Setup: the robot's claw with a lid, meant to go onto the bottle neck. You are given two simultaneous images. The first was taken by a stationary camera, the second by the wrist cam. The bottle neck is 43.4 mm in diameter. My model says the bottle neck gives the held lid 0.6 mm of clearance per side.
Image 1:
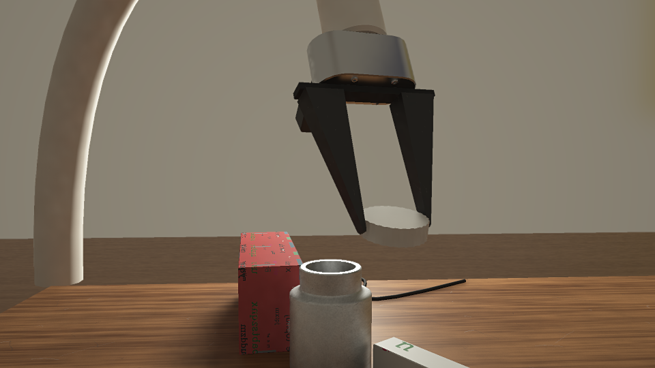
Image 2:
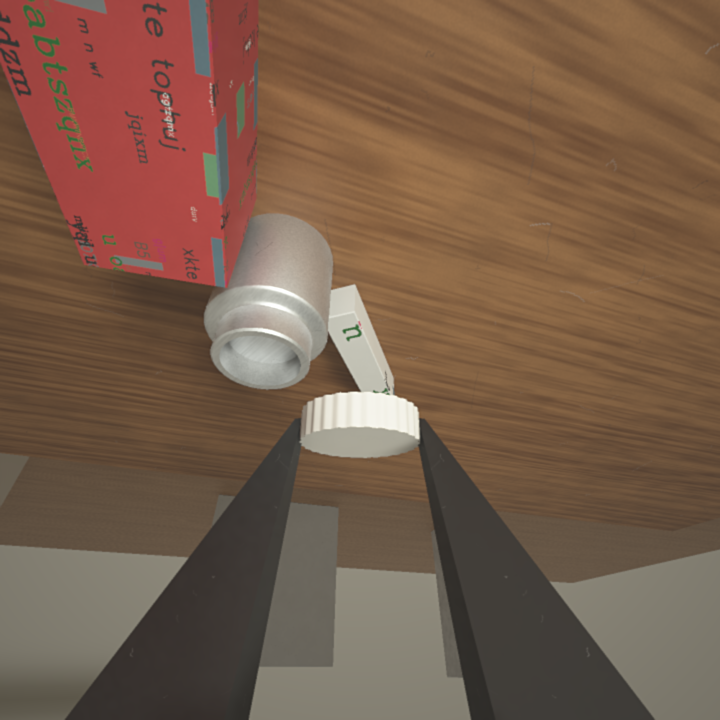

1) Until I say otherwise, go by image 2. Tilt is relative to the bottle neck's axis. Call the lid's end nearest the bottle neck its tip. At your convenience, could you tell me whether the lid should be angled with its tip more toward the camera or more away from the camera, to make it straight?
Away
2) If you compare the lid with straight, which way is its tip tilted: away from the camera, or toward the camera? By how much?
Toward the camera, 11.8 degrees
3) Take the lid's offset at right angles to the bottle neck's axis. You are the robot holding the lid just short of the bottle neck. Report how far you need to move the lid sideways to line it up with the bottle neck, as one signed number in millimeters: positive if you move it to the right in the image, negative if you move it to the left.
-45.0 mm
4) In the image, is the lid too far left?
No
